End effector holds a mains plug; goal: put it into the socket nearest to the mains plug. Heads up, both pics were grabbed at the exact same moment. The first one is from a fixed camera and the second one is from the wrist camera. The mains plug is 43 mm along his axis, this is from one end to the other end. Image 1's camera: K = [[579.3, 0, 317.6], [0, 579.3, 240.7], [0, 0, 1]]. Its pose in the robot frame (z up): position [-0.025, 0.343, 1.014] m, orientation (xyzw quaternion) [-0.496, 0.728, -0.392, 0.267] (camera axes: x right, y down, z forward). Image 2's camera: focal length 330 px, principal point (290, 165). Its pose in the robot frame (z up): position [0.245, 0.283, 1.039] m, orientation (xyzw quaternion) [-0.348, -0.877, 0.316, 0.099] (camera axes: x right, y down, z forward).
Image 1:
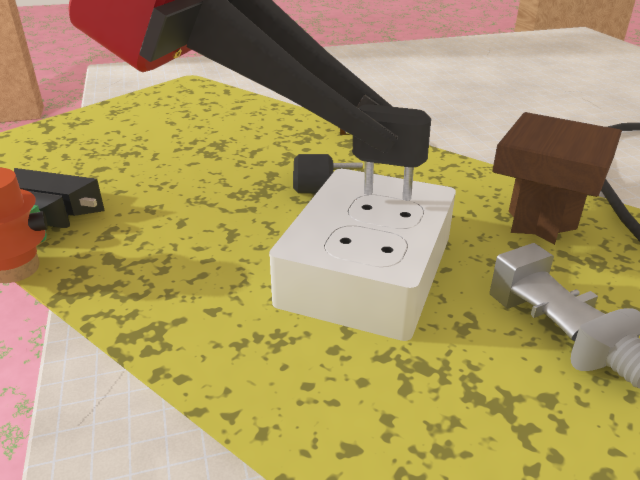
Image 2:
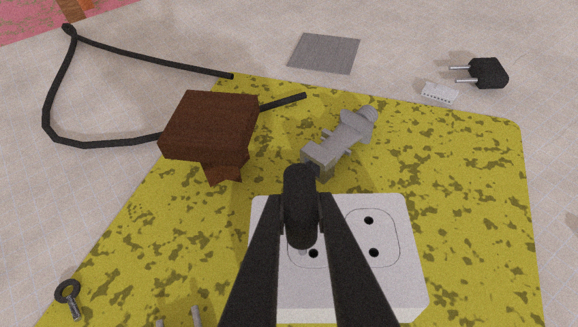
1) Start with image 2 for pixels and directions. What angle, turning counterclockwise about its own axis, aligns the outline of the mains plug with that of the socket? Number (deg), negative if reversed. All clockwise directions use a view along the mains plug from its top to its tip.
-2
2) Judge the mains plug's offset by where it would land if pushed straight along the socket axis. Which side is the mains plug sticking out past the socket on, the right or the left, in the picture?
left
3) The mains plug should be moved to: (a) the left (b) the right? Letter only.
b
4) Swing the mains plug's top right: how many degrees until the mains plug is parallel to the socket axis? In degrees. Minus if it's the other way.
0
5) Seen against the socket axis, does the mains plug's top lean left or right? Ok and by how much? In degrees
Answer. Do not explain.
0 degrees
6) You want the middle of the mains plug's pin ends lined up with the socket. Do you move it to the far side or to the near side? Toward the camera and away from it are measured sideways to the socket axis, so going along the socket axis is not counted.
far side
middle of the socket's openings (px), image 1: (385, 210)
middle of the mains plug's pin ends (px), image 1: (387, 196)
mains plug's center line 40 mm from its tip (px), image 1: (391, 117)
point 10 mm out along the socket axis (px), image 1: (387, 192)
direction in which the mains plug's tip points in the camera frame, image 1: [0.02, 0.84, 0.54]
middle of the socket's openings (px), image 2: (312, 236)
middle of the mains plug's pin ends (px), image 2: (301, 235)
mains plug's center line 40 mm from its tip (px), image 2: (300, 195)
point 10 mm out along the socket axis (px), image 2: (312, 228)
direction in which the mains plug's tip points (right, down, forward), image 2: [0.05, 0.61, 0.79]
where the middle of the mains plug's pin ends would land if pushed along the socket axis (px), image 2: (301, 239)
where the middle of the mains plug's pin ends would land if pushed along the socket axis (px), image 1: (386, 204)
